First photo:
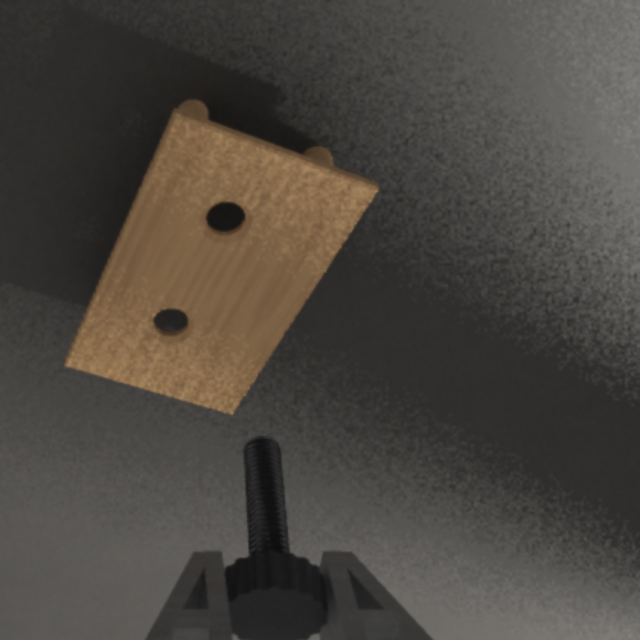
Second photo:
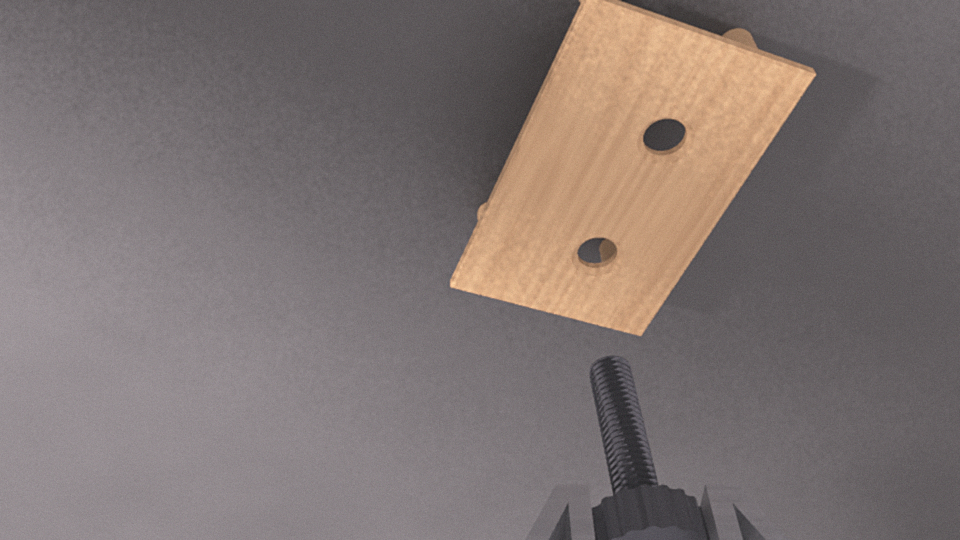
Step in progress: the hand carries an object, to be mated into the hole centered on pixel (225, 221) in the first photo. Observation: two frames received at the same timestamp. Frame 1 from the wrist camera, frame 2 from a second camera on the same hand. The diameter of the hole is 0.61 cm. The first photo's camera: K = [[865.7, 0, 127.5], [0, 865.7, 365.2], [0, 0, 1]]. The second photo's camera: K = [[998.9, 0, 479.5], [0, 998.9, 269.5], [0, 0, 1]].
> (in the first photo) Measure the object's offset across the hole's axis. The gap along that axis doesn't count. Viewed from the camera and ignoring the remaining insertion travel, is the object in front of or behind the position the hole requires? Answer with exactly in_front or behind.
behind

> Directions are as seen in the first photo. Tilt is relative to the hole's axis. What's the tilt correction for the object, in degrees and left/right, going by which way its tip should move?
2° left

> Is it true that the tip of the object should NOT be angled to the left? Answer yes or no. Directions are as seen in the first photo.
no

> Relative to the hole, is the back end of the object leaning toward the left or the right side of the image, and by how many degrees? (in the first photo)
Toward the left side, 2 degrees

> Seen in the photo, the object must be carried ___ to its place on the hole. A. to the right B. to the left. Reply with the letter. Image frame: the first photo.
B

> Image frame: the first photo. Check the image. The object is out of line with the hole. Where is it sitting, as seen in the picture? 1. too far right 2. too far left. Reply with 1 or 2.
1

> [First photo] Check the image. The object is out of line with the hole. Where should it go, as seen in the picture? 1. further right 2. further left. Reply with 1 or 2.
2
